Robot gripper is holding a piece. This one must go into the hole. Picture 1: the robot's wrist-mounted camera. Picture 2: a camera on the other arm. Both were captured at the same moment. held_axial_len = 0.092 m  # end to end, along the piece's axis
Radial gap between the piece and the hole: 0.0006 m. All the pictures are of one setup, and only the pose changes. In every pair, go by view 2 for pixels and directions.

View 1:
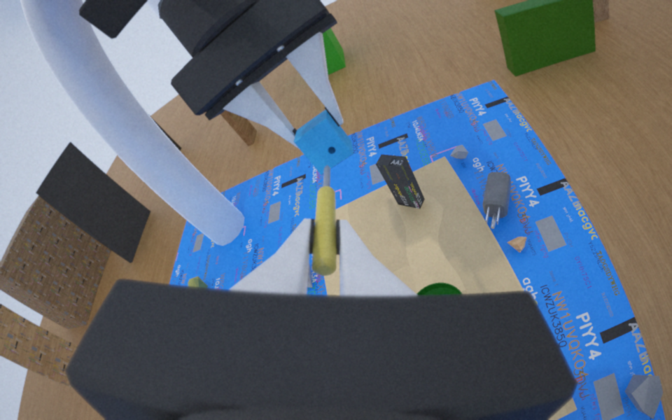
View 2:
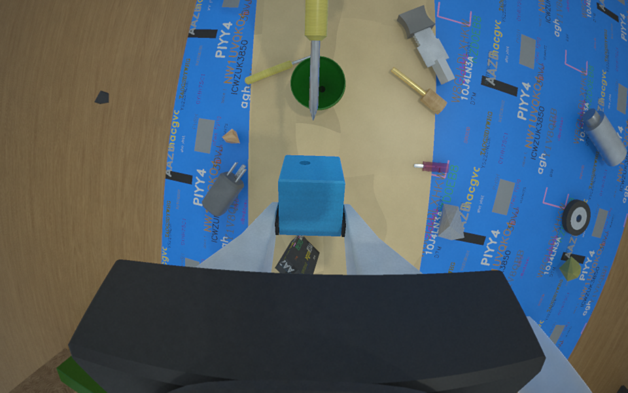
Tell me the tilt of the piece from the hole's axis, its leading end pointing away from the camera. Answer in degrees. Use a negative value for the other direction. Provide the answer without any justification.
0
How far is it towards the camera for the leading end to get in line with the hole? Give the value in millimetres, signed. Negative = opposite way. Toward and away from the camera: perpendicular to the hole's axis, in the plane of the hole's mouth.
-0.1
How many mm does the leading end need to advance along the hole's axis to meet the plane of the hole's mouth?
19.5 mm

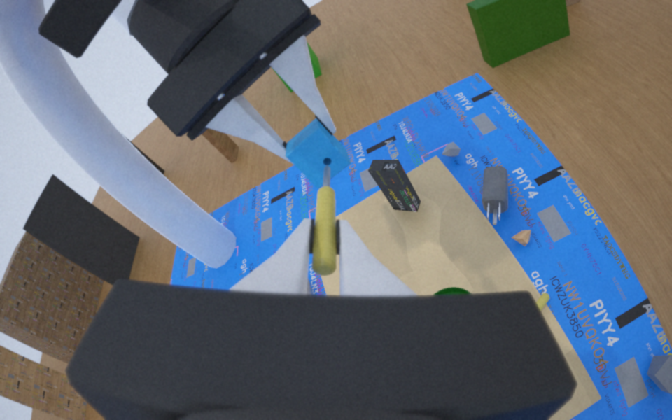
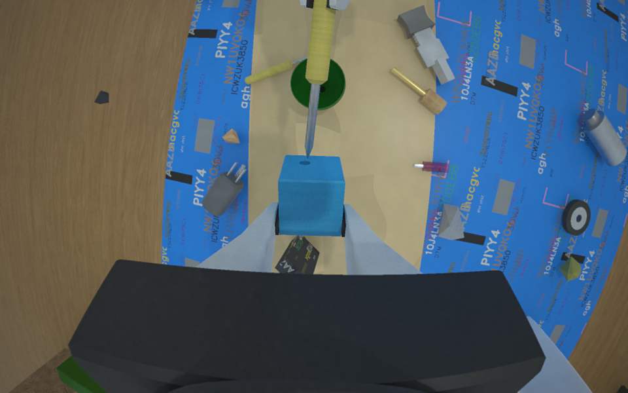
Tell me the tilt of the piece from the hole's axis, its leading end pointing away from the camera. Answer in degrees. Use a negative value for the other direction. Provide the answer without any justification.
2
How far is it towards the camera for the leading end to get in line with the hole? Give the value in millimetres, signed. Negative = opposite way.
1.1
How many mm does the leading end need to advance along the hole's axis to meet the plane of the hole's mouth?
1.8 mm
